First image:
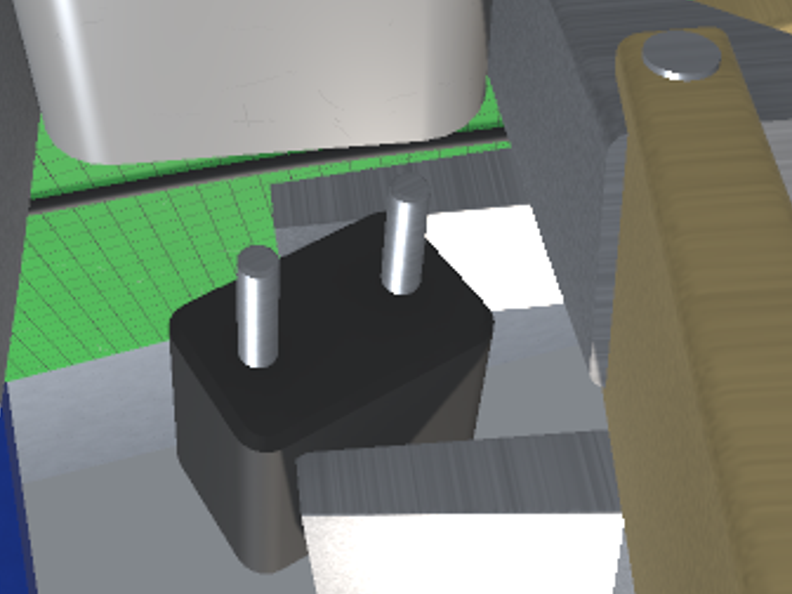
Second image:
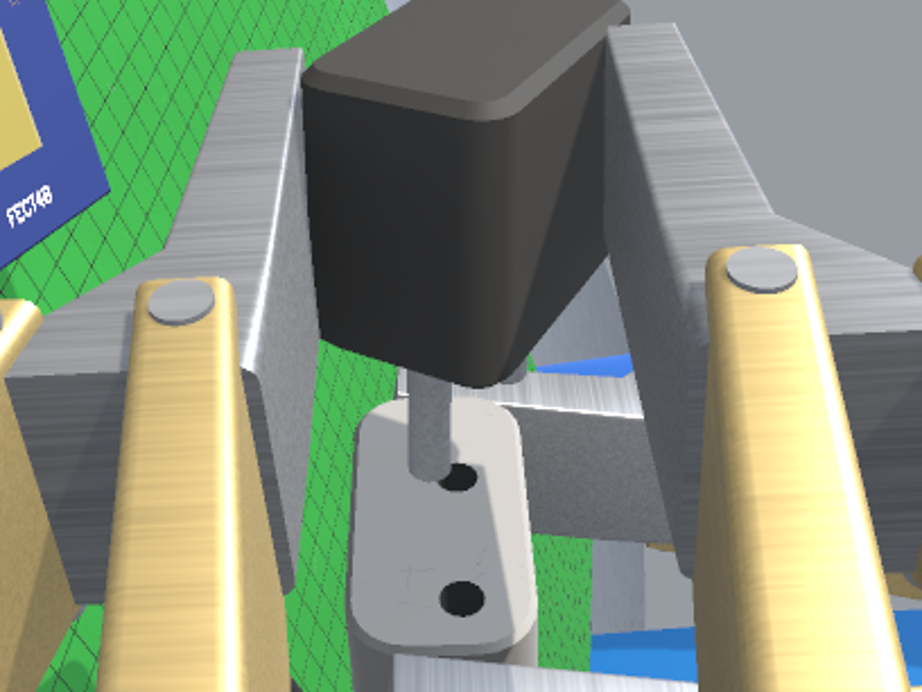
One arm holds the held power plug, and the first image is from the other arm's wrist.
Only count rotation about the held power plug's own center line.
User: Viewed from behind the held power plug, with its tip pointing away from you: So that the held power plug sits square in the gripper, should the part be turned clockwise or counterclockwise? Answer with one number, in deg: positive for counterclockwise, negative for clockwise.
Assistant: 28
